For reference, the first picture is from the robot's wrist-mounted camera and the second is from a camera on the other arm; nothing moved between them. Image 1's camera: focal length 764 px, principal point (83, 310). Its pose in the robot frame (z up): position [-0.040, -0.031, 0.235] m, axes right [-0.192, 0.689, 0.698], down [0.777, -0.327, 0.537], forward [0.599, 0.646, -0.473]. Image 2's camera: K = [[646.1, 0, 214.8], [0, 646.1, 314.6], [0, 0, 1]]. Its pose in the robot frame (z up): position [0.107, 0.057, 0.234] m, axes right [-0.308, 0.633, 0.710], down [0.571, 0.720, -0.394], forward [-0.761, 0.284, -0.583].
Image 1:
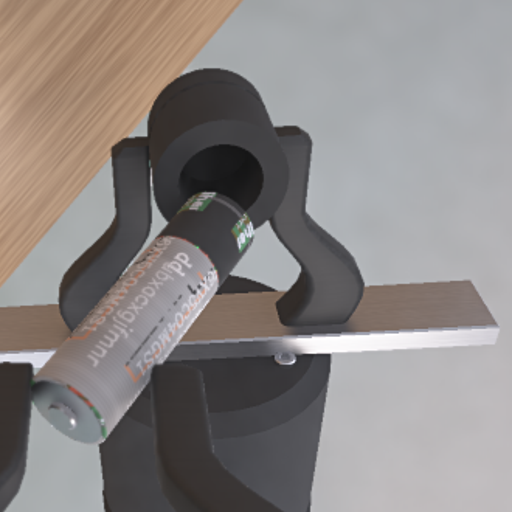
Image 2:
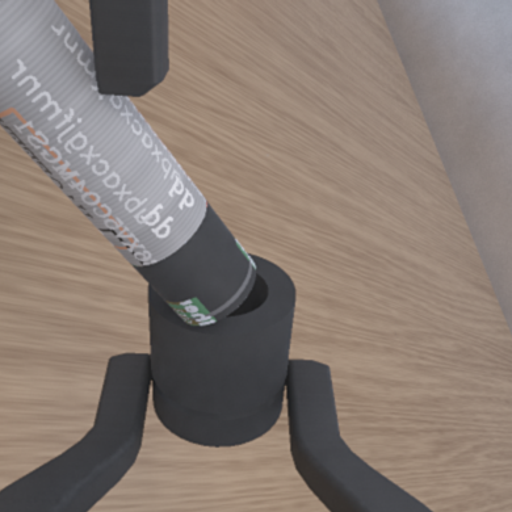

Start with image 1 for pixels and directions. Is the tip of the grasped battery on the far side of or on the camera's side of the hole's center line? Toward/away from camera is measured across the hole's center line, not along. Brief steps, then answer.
Image 1: tip at (218, 223), hole at (220, 183)
Image 2: tip at (217, 290), hole at (222, 288)
Let g be the gap along the axis, d the offset away from image 1's camera, and s the offset to the right in image 1
s ≈ -2.0 mm
In image 1 it looks 7.0 mm out along the axis: 0.49 g + 0.87 d + 0.01 s = 7.0
In image 2 it looks -0.3 mm out along the axis: 0.82 g - 0.56 d + 0.12 s = -0.3
Solving: g = 3.9 mm, d = 5.9 mm
Answer: Far side
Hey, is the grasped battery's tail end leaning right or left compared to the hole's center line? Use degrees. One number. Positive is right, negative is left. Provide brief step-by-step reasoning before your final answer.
Tip at (218, 223)
50 mm back along its center line: (65, 412)
If it were straight, that would be at (262, 416)
The difference has a component of 197.5 px left
At about 7.0 px/mm, that's 197.5 / 7.0 = 28.2 mm
Its tail end leans asin(28.2 / 50) = 34° that way, so its tip points right
Answer: -34
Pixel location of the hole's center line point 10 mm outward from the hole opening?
(227, 210)
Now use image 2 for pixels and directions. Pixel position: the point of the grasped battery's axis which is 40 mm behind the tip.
(41, 82)
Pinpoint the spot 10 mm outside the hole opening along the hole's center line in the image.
(224, 236)
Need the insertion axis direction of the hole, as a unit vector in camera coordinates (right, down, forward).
[-0.03, 0.79, 0.61]
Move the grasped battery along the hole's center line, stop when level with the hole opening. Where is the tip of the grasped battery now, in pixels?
(217, 310)
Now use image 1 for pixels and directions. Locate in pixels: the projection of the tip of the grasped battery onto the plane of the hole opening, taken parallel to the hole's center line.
(216, 212)
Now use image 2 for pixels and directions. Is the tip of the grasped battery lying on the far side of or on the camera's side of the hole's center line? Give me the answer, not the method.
Camera's side
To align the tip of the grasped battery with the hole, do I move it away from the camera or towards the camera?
Away
